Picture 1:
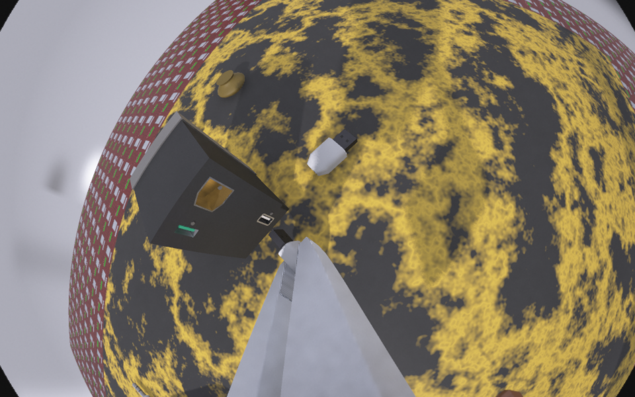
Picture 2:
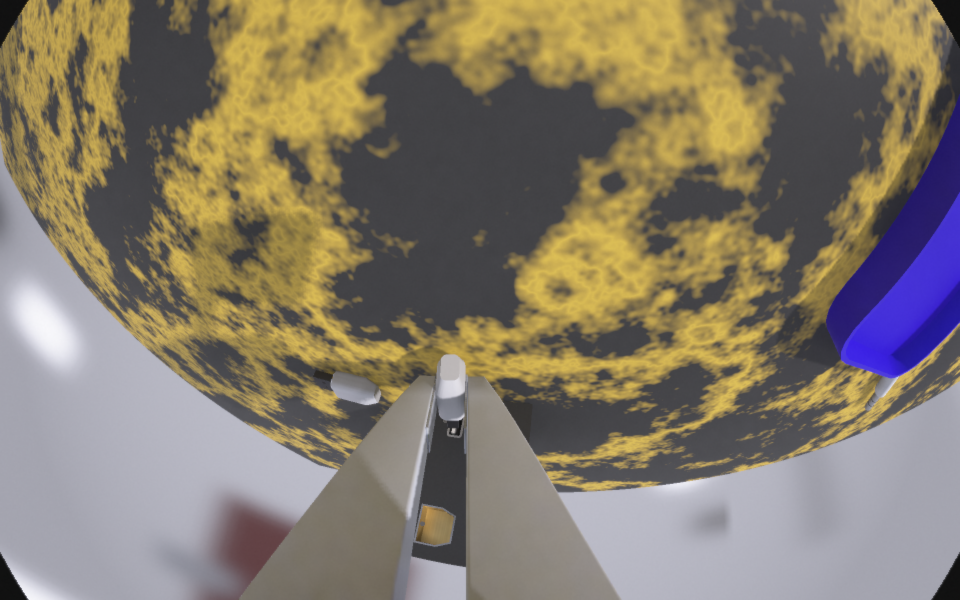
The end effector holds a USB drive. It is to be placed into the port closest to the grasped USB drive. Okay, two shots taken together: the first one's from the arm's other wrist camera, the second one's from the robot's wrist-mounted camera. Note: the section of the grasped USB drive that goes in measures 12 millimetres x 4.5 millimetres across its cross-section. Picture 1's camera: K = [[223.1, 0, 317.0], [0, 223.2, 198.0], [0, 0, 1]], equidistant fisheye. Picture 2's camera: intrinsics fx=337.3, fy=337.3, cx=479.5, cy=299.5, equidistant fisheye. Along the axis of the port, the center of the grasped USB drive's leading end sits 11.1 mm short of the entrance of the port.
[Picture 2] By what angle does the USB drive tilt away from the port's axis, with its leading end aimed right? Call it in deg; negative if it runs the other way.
-5

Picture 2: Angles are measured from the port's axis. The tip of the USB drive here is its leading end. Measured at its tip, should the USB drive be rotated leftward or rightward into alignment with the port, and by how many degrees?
Rightward, 5°

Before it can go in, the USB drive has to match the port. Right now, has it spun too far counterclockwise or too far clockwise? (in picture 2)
counterclockwise

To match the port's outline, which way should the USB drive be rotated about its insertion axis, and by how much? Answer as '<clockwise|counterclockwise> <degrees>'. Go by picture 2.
clockwise 10

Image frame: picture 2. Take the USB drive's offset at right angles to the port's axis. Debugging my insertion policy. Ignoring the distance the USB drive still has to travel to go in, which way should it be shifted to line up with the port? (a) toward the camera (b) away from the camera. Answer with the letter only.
b

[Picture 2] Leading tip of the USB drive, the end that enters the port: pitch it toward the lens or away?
Away

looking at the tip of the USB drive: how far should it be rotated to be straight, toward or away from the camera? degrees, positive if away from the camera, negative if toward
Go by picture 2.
+4°
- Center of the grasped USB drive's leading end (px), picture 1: (275, 231)
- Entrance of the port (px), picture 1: (265, 219)
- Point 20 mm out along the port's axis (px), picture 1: (286, 242)
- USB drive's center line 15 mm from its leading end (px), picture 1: (292, 250)
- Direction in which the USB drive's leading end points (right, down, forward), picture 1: [-0.68, -0.66, 0.32]
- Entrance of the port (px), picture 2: (456, 422)
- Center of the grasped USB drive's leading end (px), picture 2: (453, 415)
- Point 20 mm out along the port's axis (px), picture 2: (451, 404)
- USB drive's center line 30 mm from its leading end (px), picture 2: (450, 375)
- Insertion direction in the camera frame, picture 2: [0.04, 0.67, 0.74]
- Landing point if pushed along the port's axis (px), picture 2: (456, 425)
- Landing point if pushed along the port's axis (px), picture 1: (264, 219)

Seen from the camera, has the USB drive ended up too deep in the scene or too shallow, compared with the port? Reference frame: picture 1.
Too shallow

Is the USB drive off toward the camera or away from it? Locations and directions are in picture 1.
toward
